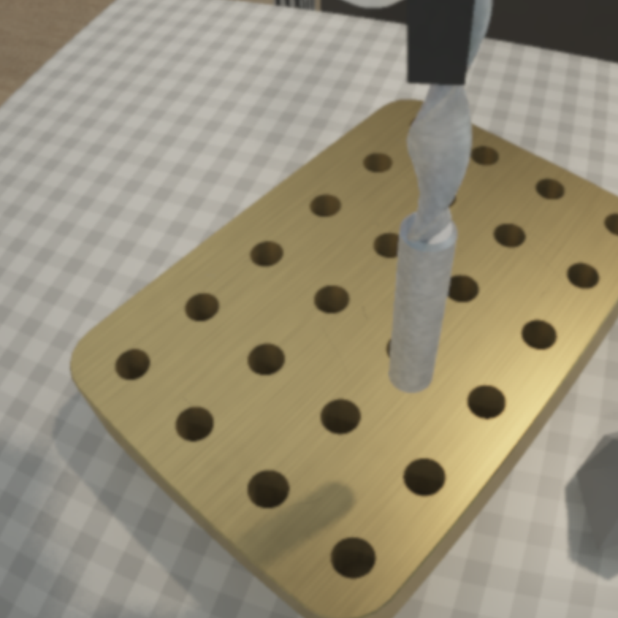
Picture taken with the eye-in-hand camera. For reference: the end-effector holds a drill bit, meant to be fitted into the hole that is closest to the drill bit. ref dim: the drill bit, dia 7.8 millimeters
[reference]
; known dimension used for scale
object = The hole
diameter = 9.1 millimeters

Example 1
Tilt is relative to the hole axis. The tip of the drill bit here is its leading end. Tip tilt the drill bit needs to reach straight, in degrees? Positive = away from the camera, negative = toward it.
+2°

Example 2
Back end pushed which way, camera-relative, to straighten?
Toward the camera.

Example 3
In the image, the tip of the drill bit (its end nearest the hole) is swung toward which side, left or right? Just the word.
left

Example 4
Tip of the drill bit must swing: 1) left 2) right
2

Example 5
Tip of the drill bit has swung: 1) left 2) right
1

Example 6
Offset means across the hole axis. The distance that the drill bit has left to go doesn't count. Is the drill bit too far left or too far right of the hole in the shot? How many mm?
Left, 4.7 mm

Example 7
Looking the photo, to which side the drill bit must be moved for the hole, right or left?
Right

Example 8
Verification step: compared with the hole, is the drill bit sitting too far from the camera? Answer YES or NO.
YES

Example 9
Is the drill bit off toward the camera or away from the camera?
away from the camera

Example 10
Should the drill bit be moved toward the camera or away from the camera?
toward the camera
